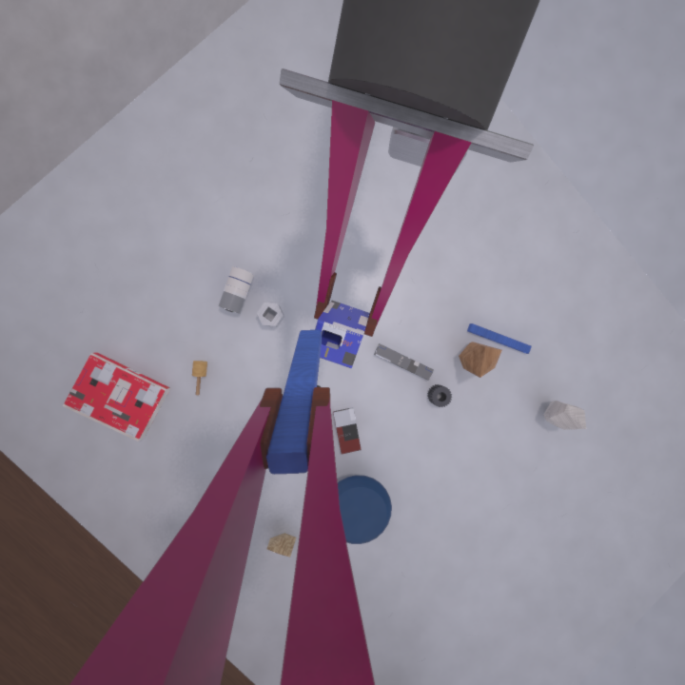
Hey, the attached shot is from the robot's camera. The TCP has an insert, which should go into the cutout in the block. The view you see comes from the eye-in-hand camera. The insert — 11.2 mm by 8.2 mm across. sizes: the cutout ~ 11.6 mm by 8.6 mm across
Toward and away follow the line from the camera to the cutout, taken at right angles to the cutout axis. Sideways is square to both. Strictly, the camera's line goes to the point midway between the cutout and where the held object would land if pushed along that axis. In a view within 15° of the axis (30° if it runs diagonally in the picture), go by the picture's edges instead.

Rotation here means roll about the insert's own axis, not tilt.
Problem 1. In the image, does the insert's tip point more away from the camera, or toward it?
Away

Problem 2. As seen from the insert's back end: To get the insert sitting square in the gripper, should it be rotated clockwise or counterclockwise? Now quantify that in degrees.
Clockwise, 1.7°
